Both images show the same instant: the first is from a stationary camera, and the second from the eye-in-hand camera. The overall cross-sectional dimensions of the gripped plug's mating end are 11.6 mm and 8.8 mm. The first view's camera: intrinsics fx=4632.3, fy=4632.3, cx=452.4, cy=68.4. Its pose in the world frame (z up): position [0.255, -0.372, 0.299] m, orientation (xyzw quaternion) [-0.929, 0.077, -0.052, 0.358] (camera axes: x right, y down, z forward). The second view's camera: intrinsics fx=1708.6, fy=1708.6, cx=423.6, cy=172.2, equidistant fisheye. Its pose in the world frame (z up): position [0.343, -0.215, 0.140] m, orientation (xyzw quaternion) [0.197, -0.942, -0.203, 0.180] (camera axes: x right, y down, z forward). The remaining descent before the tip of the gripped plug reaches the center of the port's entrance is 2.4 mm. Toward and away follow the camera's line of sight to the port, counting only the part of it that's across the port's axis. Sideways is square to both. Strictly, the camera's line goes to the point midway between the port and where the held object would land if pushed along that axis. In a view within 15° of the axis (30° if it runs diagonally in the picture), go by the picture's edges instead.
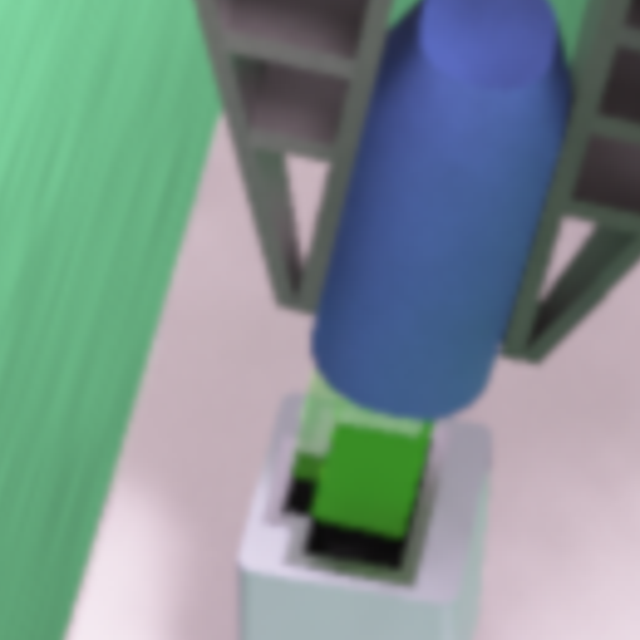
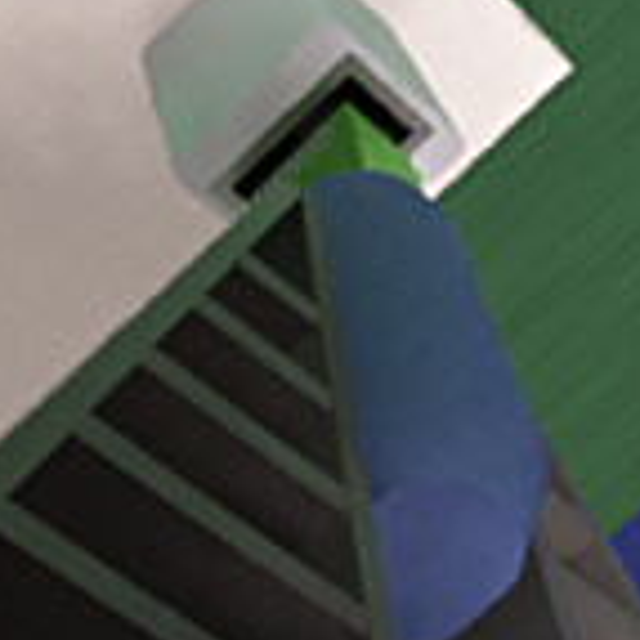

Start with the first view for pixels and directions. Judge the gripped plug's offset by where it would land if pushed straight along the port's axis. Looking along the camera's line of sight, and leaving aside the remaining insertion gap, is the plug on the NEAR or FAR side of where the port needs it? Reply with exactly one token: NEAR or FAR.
FAR
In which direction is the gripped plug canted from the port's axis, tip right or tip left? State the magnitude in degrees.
Left, 8°
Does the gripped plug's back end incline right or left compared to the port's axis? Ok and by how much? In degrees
Right, 8°
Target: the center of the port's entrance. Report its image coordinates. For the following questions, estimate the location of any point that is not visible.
(368, 496)
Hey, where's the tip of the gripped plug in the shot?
(368, 466)
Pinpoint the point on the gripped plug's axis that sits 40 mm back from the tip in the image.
(468, 102)
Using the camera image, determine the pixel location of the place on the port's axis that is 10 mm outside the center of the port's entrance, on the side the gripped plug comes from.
(372, 410)
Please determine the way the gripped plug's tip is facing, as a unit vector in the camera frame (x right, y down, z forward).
[-0.18, 0.66, 0.73]
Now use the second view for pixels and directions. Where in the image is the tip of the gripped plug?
(322, 184)
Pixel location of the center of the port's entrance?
(322, 159)
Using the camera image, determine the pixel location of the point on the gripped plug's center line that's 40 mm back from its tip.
(398, 487)
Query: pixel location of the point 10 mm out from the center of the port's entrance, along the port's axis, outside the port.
(352, 224)
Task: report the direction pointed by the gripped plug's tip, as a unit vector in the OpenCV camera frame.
[-0.15, -0.39, 0.91]
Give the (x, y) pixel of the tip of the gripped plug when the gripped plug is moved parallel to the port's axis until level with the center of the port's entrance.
(315, 169)
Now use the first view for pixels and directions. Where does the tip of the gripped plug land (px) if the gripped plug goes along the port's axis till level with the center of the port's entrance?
(367, 486)
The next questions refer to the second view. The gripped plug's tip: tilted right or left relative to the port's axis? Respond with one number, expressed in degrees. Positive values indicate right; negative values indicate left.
4
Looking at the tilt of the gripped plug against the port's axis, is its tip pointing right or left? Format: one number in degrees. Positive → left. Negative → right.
-4
